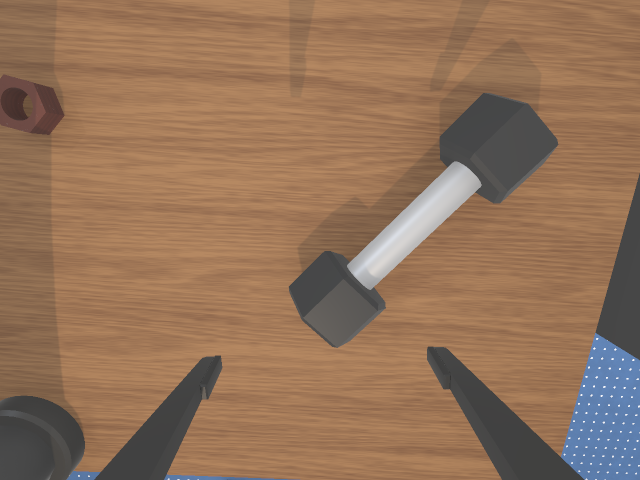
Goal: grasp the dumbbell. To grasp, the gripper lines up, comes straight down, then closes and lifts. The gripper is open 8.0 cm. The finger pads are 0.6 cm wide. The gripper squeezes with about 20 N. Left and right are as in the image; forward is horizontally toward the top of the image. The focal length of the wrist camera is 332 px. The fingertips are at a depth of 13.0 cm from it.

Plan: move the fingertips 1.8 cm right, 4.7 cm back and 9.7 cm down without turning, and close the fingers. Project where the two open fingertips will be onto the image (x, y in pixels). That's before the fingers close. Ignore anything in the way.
[290, 339] and [402, 335]

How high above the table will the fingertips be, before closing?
3.7 cm

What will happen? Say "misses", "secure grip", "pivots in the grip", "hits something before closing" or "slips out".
slips out
